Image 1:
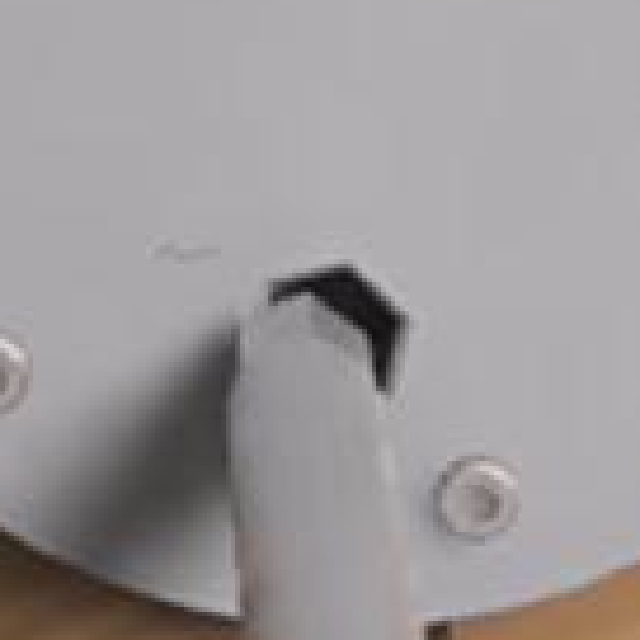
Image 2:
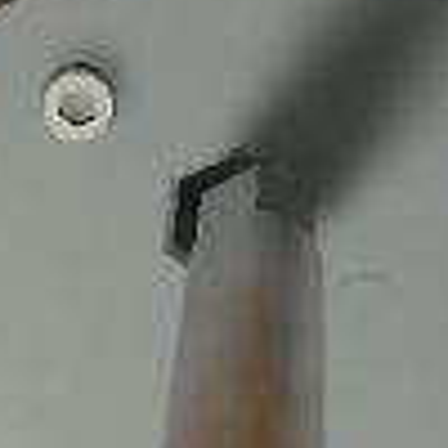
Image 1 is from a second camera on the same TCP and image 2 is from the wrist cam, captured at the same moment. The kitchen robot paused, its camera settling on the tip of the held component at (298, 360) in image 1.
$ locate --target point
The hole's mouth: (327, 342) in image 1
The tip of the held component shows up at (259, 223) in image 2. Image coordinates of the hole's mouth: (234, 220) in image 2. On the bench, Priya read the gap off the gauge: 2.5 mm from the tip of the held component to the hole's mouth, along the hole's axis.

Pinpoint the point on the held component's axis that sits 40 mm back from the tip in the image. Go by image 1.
(328, 604)
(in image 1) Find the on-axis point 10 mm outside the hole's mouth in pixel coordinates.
(322, 399)
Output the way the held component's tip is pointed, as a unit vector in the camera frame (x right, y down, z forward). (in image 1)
[-0.16, -0.45, 0.88]
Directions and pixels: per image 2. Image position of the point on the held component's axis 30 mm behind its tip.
(246, 399)
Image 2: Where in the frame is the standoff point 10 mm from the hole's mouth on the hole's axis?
(239, 265)
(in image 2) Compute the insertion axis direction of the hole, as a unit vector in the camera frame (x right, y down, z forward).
[-0.03, -0.41, 0.91]
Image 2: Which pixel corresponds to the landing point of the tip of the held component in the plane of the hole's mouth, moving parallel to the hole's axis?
(257, 213)
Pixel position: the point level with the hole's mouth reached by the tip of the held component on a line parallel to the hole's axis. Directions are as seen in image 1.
(299, 347)
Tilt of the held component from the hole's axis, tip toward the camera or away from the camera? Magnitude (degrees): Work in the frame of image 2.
toward, 2 degrees
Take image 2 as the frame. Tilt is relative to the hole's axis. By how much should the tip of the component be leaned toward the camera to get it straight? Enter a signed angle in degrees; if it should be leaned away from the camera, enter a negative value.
-2°
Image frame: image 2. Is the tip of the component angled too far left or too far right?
Too far right
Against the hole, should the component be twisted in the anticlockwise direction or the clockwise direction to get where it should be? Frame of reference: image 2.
clockwise
